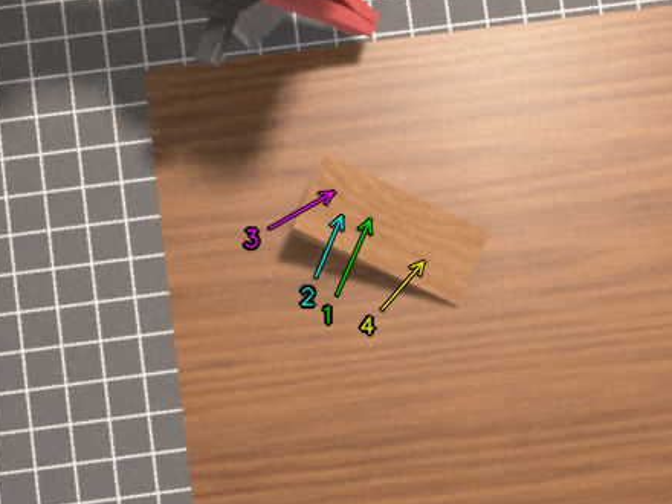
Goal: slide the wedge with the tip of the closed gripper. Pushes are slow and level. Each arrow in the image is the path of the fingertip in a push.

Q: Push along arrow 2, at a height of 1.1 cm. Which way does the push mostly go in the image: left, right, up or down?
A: up

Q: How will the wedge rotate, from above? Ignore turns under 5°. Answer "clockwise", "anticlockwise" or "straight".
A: clockwise
